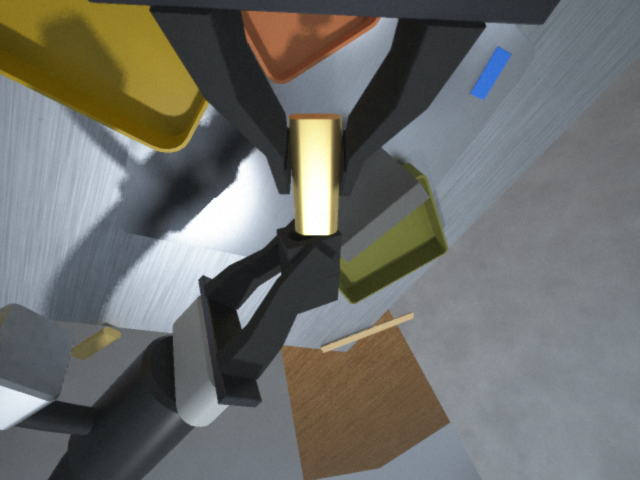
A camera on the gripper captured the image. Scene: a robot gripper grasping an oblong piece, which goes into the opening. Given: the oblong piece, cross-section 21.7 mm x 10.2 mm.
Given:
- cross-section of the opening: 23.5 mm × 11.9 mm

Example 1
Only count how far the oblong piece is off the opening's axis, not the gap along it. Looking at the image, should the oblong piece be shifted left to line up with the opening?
Yes
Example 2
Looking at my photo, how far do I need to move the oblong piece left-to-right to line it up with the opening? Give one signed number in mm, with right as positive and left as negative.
-4.2 mm
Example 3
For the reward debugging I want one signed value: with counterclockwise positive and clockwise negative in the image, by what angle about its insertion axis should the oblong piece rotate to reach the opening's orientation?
25°
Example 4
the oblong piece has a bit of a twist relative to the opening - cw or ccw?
cw
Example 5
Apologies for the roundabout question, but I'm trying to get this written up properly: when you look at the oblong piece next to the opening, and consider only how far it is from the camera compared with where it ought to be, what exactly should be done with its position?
Move it farther from the camera
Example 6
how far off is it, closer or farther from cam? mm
closer, 8.5 mm
